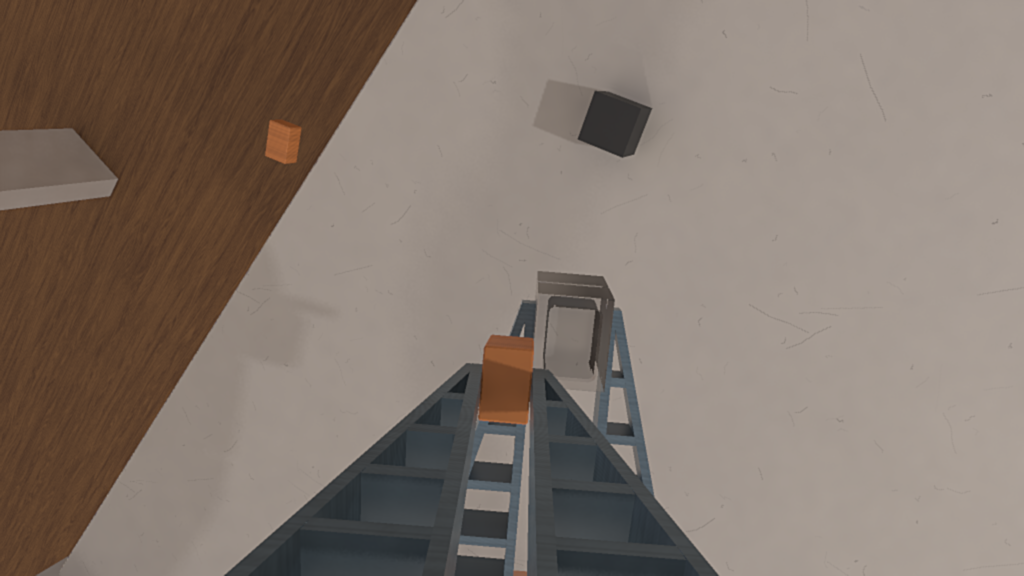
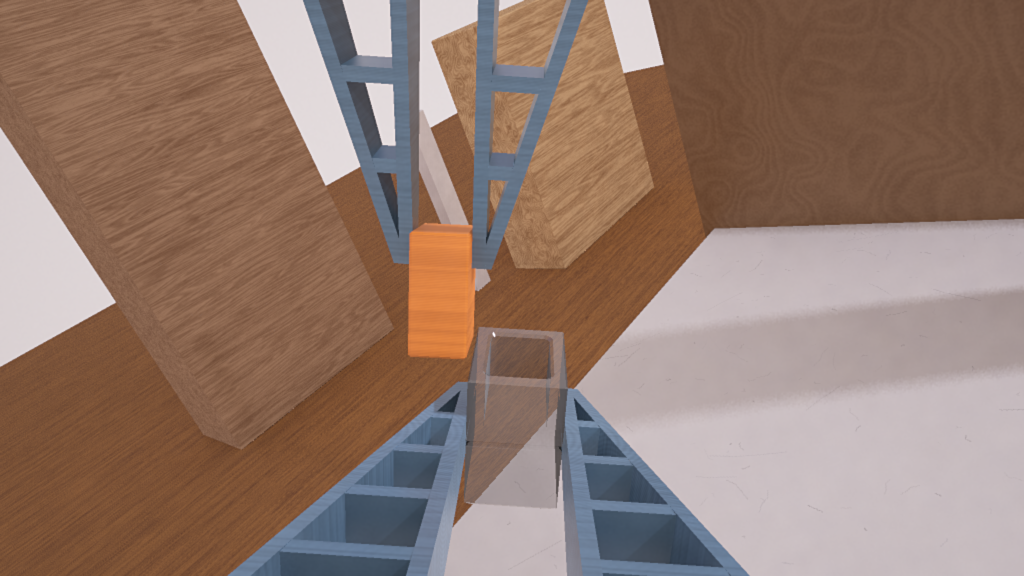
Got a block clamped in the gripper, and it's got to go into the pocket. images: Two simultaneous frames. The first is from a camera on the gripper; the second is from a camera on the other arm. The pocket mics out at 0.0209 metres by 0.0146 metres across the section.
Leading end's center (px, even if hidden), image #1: (509, 368)
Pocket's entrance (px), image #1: (571, 344)
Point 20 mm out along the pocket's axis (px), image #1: (576, 367)
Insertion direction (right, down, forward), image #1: [0.02, -0.23, 0.97]
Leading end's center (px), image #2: (442, 346)
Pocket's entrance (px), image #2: (519, 354)
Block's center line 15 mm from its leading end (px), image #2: (443, 280)
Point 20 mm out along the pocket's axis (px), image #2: (524, 275)
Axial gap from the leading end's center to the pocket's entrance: 4.5 mm
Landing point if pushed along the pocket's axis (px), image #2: (442, 364)
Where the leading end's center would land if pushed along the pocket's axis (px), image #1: (509, 363)
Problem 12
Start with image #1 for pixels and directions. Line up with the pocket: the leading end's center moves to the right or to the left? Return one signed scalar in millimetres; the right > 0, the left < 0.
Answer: 18.1
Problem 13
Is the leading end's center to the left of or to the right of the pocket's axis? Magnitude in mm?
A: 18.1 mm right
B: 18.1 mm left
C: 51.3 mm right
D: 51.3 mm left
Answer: B
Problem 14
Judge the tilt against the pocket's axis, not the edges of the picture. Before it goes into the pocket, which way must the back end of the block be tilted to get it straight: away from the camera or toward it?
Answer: The back end must be tilted 11° away from the camera.
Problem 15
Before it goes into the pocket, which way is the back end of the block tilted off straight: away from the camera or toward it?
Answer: The back end is tilted 11° toward the camera.
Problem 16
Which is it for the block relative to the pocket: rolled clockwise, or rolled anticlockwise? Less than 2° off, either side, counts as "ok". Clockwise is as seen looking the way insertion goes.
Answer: ok
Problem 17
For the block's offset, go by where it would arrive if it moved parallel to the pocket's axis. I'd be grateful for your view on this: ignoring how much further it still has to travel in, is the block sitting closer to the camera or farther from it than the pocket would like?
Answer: farther
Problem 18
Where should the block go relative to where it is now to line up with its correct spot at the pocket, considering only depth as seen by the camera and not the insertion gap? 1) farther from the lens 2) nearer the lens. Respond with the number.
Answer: 2
